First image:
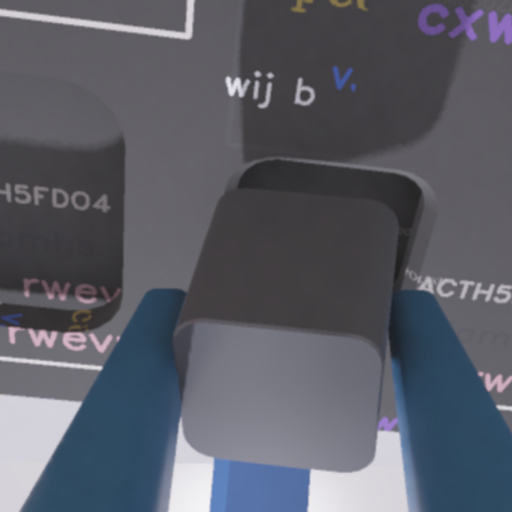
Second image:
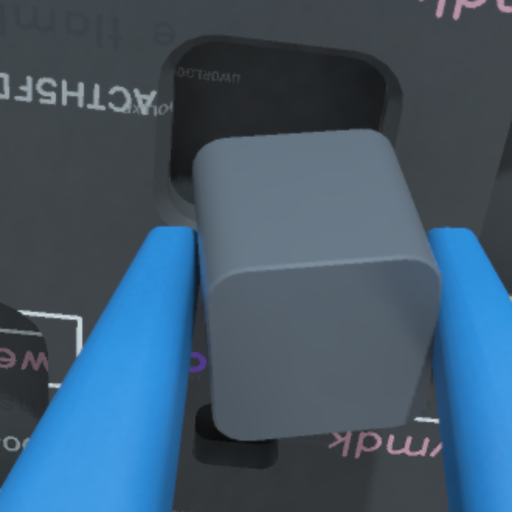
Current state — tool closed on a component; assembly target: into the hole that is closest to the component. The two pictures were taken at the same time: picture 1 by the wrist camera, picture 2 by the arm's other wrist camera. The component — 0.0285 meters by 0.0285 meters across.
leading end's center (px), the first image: (305, 264)
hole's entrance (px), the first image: (322, 248)
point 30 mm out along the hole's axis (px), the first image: (325, 375)
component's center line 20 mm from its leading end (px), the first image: (287, 351)
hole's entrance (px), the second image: (274, 151)
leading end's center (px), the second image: (294, 217)
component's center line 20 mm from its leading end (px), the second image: (313, 303)
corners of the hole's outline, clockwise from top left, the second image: (174, 42), (396, 68), (361, 247), (163, 226)
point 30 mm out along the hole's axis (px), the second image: (269, 271)
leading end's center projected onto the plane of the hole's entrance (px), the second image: (294, 179)
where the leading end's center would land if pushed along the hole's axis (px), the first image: (305, 225)
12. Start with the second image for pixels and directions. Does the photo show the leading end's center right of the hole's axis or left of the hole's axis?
right
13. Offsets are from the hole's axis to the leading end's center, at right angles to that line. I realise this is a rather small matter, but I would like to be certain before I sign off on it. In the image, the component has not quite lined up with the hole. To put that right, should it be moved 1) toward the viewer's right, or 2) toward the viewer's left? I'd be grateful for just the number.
2
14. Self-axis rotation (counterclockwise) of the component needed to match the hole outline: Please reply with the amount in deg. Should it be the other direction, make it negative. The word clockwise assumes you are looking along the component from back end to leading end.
-7
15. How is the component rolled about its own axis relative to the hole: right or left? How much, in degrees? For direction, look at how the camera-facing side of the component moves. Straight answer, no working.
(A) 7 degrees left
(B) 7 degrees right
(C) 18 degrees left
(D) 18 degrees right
A
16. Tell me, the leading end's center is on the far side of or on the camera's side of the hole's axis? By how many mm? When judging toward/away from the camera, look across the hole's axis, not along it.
4.9 mm to the far side
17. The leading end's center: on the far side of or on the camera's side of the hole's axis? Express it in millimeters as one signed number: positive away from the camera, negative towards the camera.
4.9
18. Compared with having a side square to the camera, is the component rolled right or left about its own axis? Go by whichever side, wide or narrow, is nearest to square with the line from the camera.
right
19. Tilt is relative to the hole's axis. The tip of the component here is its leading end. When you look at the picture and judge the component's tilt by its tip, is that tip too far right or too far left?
The tip is too far left.
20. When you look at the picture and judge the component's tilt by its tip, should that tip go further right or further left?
The tip should go further right.
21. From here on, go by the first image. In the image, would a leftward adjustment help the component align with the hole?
No
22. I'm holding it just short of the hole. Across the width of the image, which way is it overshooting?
To the left.
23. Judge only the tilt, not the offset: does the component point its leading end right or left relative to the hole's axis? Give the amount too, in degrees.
8 degrees right
